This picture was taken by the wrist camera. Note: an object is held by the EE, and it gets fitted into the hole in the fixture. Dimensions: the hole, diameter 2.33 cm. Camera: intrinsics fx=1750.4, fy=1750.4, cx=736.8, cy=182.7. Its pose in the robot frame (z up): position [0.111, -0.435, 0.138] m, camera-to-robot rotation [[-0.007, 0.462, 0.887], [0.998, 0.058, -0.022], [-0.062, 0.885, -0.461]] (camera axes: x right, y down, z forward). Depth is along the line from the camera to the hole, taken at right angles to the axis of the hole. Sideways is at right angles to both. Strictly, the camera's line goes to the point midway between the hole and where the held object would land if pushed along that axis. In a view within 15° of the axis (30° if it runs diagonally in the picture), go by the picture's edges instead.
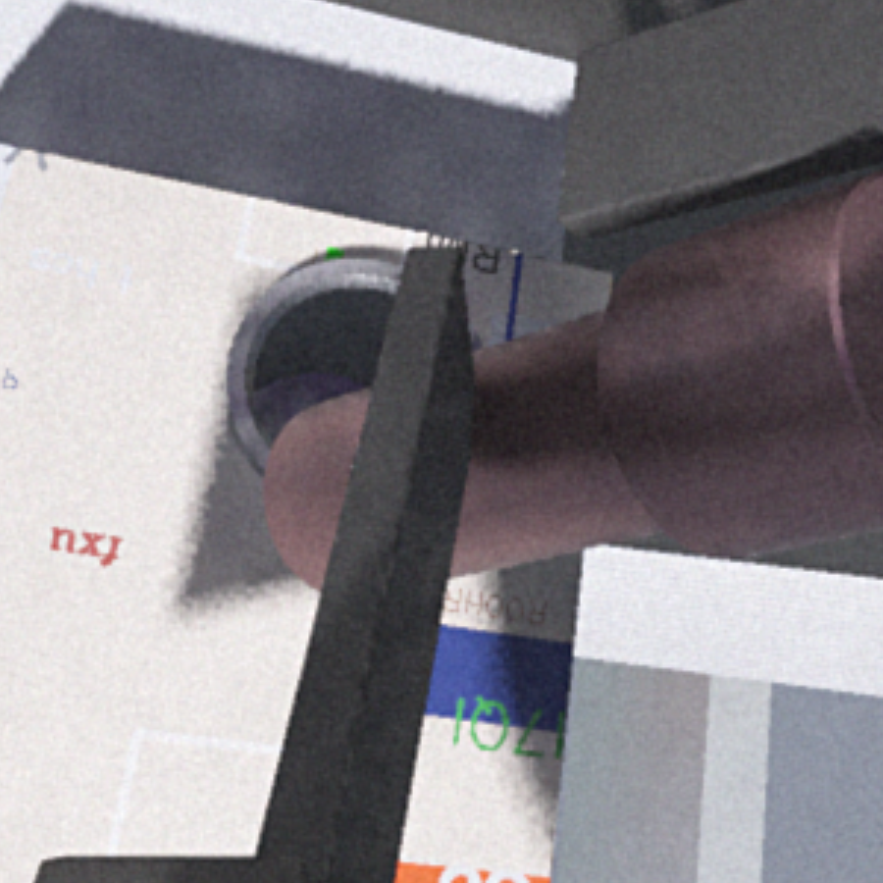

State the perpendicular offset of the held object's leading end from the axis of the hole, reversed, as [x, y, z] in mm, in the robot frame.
[0.3, 0.8, -17.0]
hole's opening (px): (362, 380)
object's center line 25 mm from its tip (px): (514, 452)
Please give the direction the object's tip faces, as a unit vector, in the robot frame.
[0.66, -0.75, 0.02]
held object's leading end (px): (347, 498)
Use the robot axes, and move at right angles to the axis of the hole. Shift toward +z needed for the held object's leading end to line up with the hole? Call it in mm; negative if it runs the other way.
-17.0
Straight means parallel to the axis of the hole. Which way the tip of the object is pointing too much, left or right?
It points too much to the left.
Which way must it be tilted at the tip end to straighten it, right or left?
right
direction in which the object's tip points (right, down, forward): [-0.76, 0.28, 0.59]
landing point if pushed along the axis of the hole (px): (328, 527)
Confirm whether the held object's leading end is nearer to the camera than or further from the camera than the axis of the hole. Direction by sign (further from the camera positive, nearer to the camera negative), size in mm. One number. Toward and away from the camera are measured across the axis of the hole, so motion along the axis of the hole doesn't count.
-16.2
